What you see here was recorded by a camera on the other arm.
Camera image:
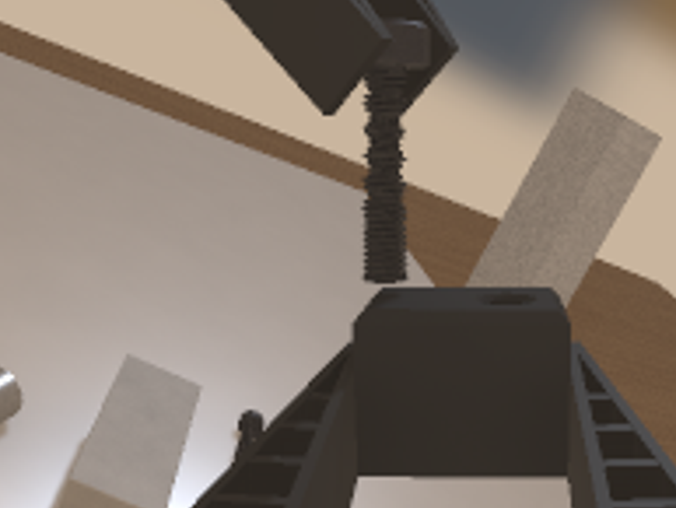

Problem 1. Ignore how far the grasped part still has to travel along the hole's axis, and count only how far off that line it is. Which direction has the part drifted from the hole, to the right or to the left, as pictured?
It has drifted to the left.
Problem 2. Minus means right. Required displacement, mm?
-20.3 mm
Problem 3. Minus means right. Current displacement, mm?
20.3 mm
